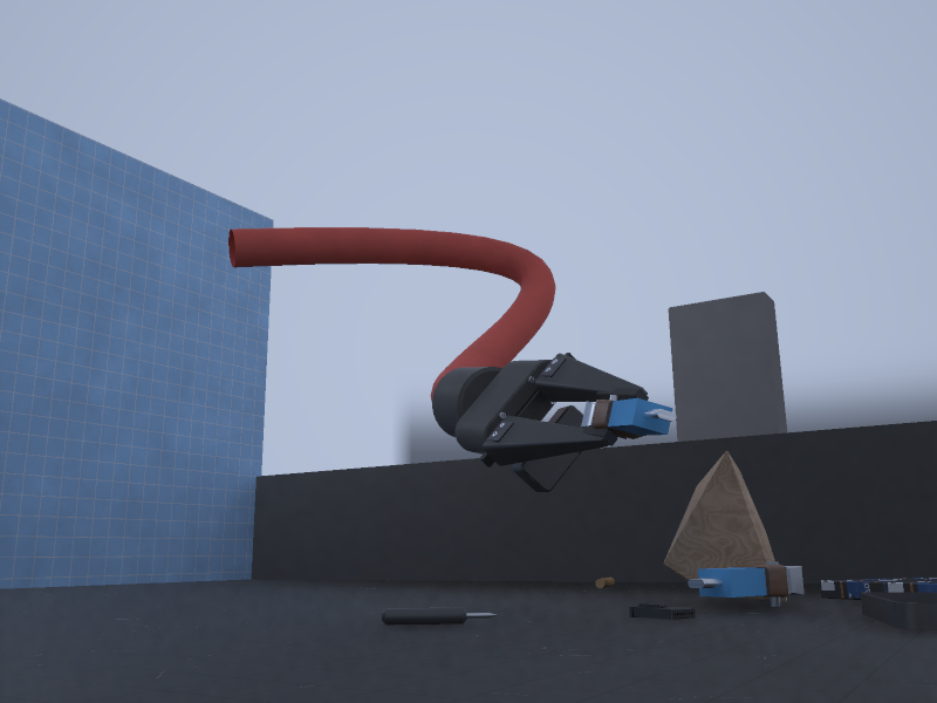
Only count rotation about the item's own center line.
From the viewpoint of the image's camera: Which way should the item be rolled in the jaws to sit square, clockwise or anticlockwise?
Clockwise
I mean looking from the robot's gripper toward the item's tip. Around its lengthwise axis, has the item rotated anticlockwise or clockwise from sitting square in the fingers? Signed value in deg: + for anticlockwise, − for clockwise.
-27
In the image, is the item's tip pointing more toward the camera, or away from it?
Toward
